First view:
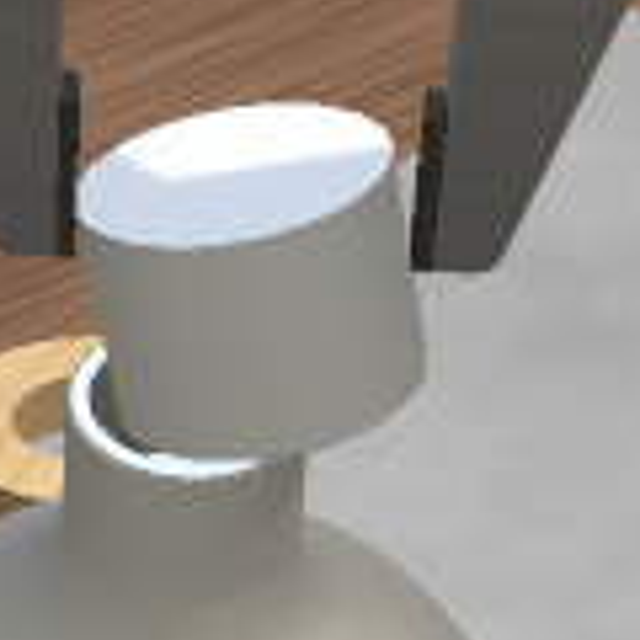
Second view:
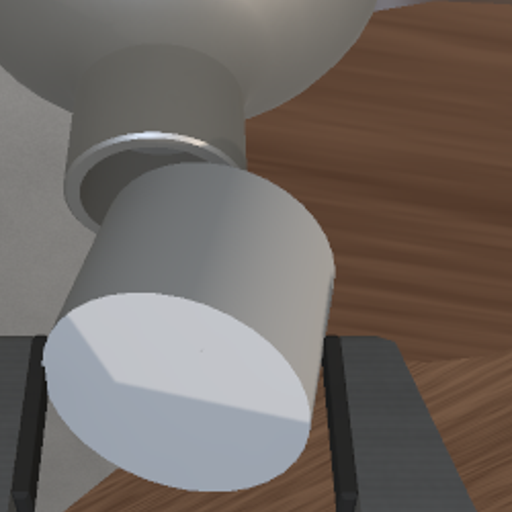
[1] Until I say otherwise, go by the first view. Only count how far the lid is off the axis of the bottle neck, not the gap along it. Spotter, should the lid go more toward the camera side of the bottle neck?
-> No

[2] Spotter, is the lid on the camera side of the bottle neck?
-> Yes

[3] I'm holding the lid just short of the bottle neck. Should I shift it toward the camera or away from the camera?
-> I should shift it away from the camera.

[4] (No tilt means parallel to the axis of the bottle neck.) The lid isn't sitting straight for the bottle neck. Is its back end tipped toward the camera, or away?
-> Away

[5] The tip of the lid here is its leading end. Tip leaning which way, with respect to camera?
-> Toward the camera.

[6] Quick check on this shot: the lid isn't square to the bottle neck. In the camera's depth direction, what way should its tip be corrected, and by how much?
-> Away from the camera, 11.9°

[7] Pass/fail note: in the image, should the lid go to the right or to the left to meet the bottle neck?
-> To the left

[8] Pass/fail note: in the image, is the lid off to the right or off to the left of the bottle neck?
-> Off to the right

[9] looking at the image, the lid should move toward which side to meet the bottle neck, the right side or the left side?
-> the left side

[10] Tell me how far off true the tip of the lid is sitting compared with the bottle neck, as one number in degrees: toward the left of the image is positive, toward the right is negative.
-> -13.7°

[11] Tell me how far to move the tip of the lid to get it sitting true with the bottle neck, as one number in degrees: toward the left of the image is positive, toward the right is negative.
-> 13.7°
